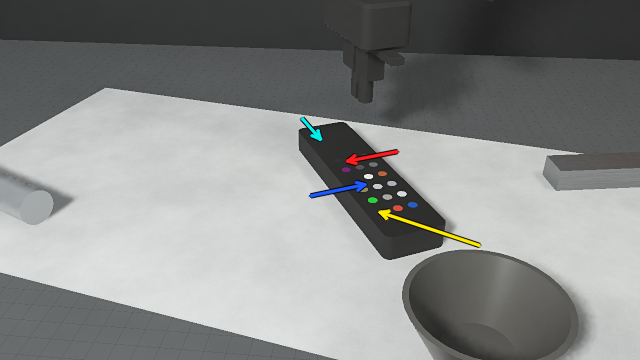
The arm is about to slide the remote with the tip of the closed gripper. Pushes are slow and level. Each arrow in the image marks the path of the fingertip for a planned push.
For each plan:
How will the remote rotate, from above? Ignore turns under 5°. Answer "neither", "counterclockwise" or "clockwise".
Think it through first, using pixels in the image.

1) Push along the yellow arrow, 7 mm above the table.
Center of mass: [361, 179]
Path: [479, 245] to [380, 212]
Looking along the push, its line passes 31 mm left of the center of mass.
Pushing on the left turns it clockwise.
Answer: clockwise
